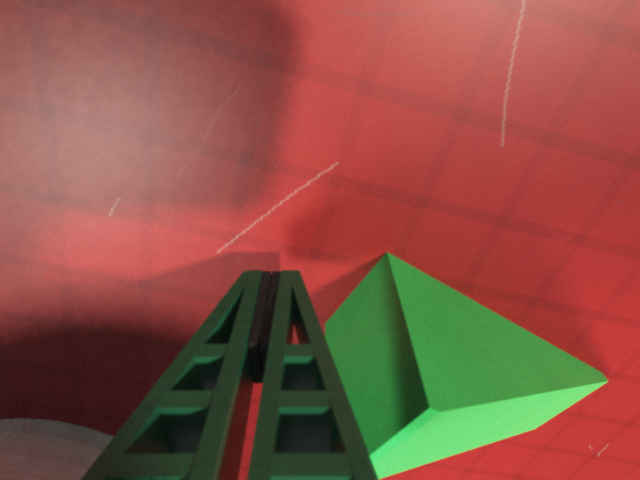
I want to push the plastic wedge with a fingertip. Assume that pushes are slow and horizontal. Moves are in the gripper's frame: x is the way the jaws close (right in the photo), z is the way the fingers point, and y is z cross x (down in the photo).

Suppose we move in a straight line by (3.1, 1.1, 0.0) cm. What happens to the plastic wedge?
It slides, and turns clockwise by about 15° (seen from above).

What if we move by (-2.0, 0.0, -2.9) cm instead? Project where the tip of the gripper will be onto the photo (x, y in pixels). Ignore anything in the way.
(121, 409)

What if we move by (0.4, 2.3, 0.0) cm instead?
(295, 362)
